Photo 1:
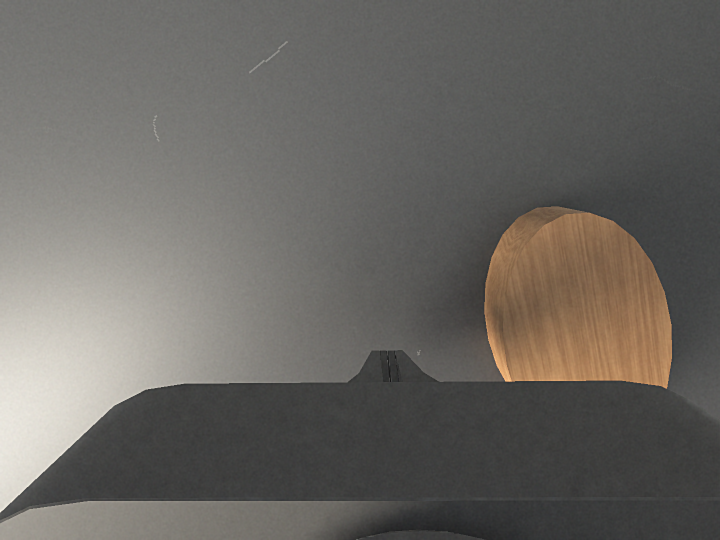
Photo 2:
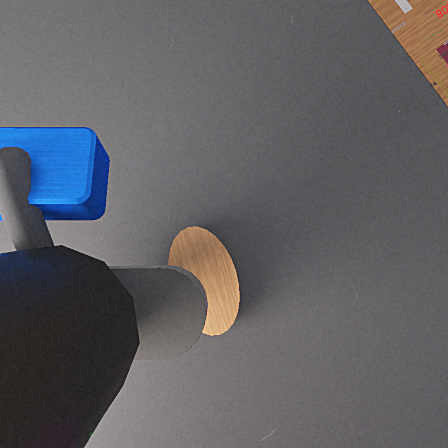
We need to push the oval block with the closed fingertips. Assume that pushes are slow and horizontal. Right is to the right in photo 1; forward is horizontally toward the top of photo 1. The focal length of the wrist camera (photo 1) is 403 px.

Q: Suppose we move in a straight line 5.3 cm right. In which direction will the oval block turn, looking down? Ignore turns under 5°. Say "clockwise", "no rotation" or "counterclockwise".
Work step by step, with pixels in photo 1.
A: The push goes from (387, 370) to (554, 371).
In photo 1, it goes mostly right.
The center of mass is at (571, 332). Projected to the push's height, it's at (578, 338).
The push's line passes below the center of mass.
Pushing right, below the center of mass, turns it counterclockwise.
Answer: counterclockwise
